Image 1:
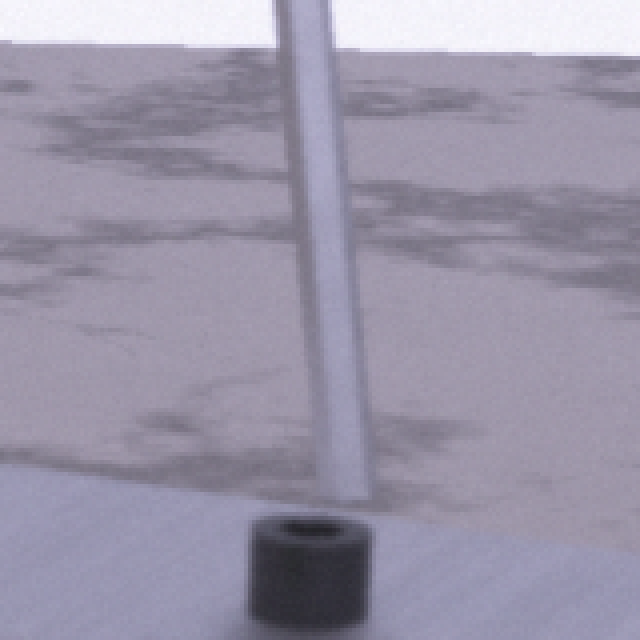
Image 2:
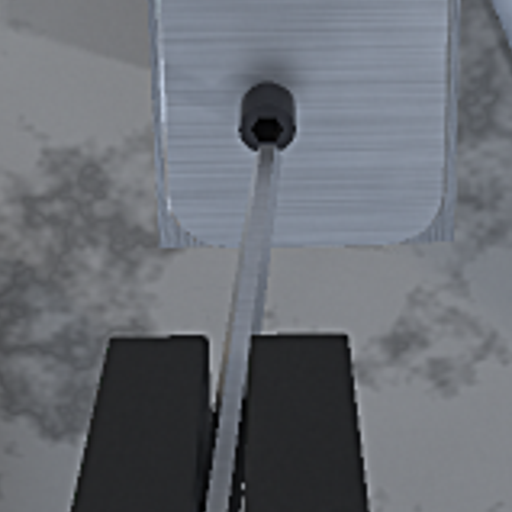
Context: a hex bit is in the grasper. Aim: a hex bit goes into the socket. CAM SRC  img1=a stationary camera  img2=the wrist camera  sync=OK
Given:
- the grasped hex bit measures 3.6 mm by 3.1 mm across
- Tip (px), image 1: (349, 498)
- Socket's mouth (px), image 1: (311, 529)
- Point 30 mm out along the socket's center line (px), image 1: (334, 44)
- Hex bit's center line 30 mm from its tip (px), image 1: (302, 13)
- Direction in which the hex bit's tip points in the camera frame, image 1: [0.11, 0.97, 0.22]
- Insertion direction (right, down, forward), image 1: [-0.03, 0.97, 0.23]
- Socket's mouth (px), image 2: (267, 129)
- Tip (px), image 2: (268, 154)
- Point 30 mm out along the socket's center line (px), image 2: (262, 290)
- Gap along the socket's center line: 2.2 mm
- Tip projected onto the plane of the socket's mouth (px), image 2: (268, 144)
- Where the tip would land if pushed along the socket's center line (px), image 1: (347, 533)

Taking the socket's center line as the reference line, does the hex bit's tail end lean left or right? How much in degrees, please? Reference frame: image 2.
Left, 3 degrees

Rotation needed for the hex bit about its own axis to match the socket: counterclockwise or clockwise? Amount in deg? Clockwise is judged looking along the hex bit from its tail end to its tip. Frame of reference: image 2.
Unclear from this view: somewhere between 22 degrees clockwise and 6 degrees counterclockwise. I'd look again from closer, or from another side.

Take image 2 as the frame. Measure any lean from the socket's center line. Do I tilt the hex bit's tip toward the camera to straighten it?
Yes.

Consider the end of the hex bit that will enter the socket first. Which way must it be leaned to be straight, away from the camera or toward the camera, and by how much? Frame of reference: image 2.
Toward the camera, 7°

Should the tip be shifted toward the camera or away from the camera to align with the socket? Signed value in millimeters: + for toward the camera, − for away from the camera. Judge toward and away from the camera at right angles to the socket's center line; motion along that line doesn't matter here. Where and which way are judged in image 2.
2.3

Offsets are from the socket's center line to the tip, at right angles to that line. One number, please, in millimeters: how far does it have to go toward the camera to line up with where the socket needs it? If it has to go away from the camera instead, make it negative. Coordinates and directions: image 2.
+2.3 mm
